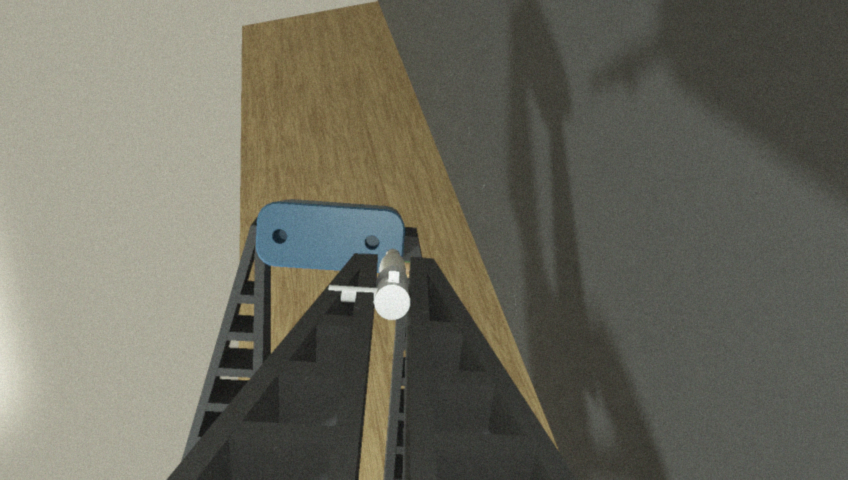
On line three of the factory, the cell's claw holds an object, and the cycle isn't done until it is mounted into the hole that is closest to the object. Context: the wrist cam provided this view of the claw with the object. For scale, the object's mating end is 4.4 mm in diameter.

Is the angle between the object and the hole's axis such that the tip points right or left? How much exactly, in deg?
right, 0.5°
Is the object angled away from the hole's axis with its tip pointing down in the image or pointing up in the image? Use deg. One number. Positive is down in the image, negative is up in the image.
-0.2
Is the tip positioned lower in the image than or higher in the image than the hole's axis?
lower
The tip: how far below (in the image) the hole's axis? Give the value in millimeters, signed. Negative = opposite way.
+2
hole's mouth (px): (372, 242)
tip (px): (392, 255)
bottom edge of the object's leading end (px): (392, 263)
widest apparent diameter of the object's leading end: 15 px
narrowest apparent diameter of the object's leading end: 14 px
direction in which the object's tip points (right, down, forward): [-0.05, -0.10, 0.99]
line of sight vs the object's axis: 6.6°
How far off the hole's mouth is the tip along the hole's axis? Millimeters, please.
Can't tell exactly from nearly end-on: probably 3 to 26 mm. A side view would help.
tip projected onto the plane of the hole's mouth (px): (392, 248)
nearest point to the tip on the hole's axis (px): (370, 249)
